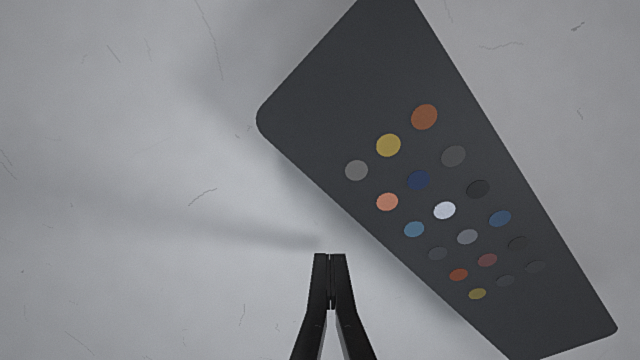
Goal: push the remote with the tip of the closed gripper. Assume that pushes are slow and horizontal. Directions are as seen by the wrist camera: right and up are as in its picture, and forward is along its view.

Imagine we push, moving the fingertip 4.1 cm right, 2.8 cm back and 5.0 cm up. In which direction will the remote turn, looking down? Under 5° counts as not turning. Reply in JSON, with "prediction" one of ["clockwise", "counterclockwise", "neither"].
{"prediction": "clockwise"}

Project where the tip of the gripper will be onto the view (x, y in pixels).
(452, 142)
